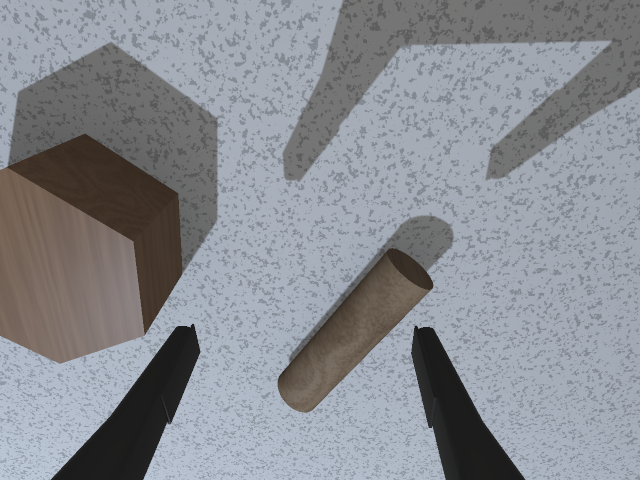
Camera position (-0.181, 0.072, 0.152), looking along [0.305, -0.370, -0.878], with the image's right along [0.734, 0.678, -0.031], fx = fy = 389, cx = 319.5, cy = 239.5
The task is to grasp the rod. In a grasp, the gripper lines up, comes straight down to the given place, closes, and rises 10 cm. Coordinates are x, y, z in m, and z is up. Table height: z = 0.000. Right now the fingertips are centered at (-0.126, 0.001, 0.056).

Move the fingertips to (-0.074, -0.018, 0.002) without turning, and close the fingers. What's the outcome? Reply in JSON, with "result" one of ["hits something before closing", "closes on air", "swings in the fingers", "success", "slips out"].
{"result": "success"}

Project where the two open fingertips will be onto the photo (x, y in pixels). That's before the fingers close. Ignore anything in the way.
(294, 338) and (432, 339)

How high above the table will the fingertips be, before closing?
0.002 m

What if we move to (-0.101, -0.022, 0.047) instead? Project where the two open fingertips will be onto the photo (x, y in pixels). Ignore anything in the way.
(224, 388) and (404, 390)

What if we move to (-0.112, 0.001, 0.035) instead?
(244, 317) and (426, 318)
